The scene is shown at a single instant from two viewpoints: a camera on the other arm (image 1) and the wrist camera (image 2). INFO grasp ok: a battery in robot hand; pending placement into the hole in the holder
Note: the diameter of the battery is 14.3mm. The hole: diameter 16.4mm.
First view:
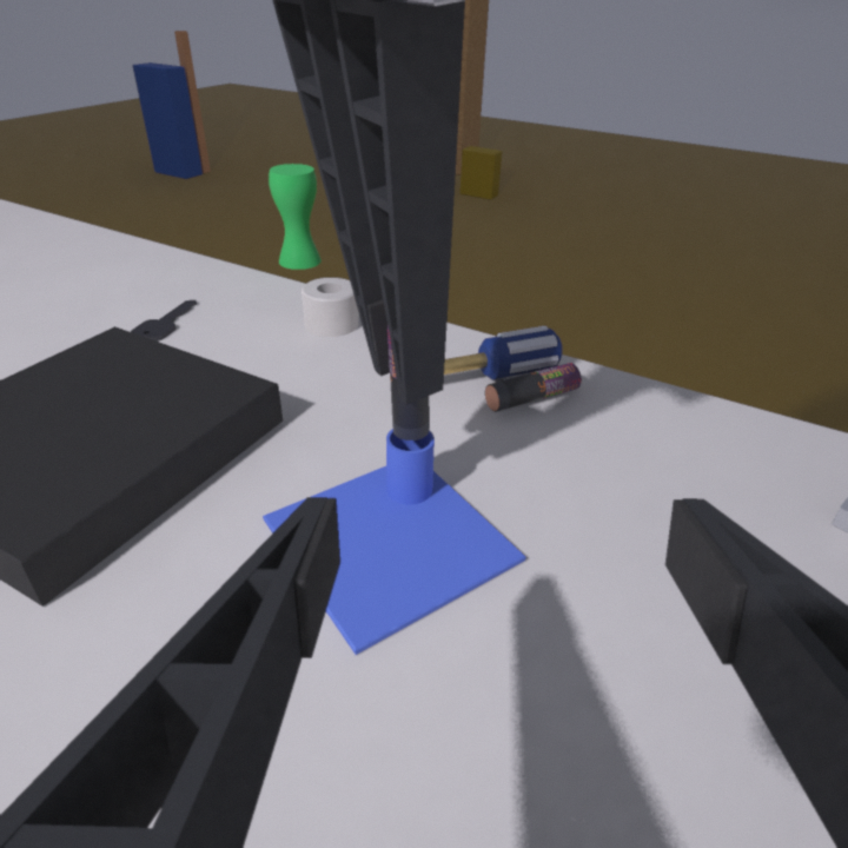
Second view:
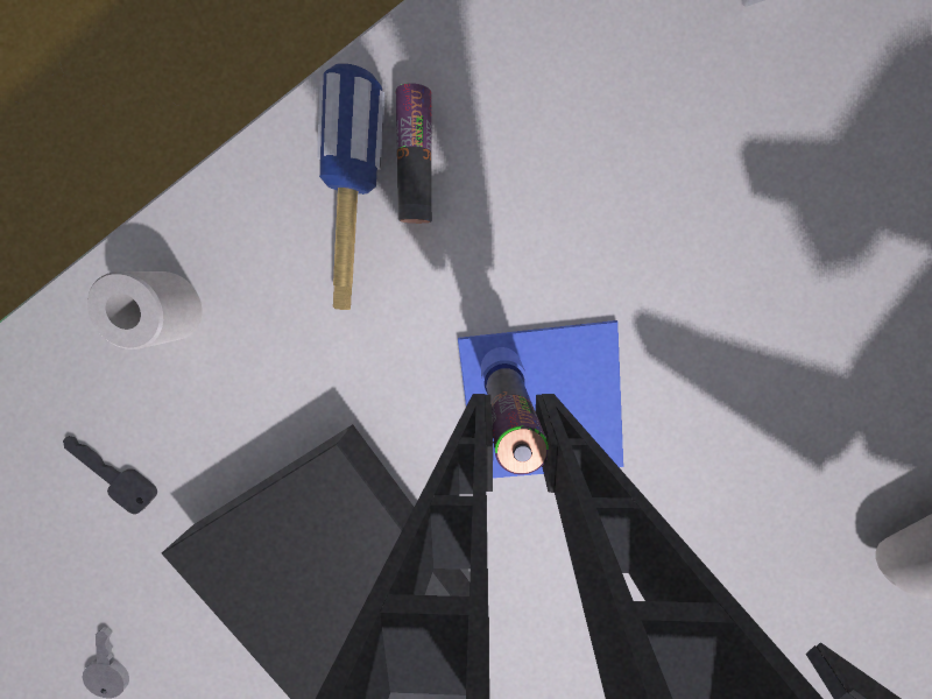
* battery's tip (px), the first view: (411, 429)
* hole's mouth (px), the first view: (410, 438)
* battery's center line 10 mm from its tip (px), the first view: (410, 408)
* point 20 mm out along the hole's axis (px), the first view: (411, 395)
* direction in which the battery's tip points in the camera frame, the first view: [0.01, 0.78, 0.63]
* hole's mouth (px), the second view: (504, 383)
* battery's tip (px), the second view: (504, 385)
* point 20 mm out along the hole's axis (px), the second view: (507, 399)
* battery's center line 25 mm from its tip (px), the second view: (511, 412)
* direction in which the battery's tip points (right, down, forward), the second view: [0.01, -0.26, 0.97]
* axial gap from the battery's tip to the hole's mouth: 4.1 mm
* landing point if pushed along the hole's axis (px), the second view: (504, 382)
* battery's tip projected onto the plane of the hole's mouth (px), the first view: (411, 437)

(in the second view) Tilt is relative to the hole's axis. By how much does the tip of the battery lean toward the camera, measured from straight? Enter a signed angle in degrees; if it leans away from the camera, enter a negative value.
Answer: 3°
